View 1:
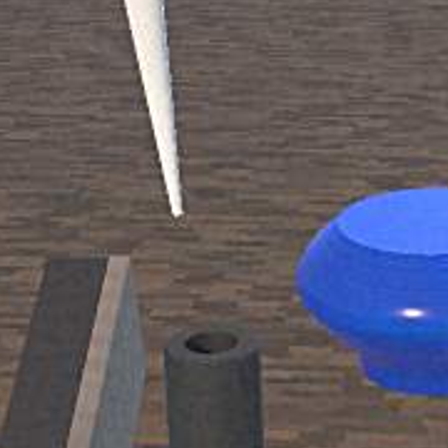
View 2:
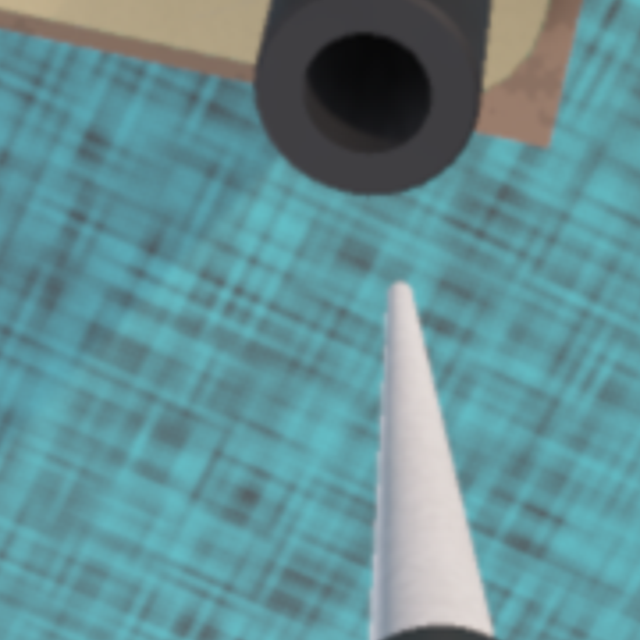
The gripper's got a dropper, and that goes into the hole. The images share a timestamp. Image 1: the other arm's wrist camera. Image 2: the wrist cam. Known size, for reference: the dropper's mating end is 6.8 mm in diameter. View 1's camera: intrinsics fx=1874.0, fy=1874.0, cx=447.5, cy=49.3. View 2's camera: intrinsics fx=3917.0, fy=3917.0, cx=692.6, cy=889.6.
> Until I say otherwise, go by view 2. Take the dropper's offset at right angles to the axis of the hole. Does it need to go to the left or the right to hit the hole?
left
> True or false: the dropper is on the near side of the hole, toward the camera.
False
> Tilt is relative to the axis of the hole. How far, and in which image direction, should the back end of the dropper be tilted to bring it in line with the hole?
6° to the left
